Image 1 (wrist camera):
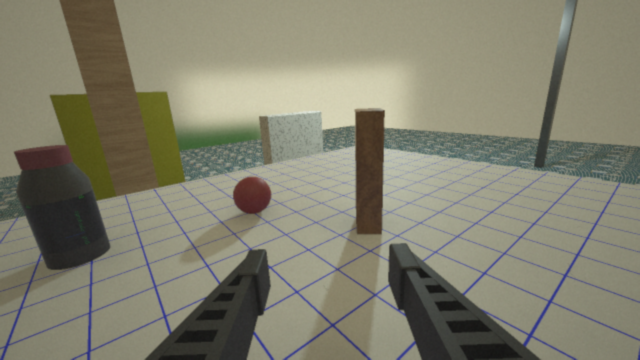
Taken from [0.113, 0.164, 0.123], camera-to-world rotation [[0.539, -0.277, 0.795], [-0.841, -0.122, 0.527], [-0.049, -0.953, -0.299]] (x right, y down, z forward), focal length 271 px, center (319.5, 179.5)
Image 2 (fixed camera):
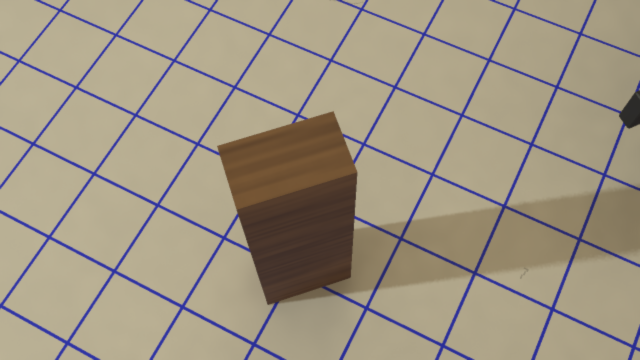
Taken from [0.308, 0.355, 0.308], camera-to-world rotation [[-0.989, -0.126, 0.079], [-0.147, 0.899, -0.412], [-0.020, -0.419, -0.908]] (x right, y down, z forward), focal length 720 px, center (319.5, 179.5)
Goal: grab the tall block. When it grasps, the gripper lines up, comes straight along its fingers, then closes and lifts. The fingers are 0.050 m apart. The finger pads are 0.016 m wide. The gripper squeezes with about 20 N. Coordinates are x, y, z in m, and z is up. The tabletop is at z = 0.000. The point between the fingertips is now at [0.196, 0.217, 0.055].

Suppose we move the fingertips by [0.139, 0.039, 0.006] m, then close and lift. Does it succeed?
Yes
